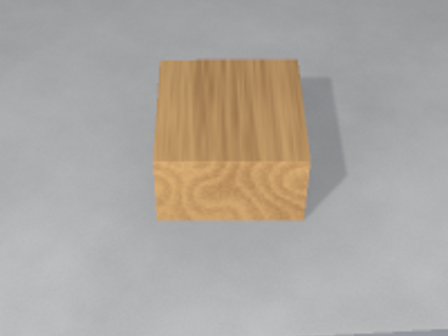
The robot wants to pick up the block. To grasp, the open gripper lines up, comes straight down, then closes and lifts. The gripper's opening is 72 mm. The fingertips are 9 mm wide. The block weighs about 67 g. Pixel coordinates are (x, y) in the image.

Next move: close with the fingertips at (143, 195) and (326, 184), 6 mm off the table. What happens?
It's held firmly, and lifts cleanly.
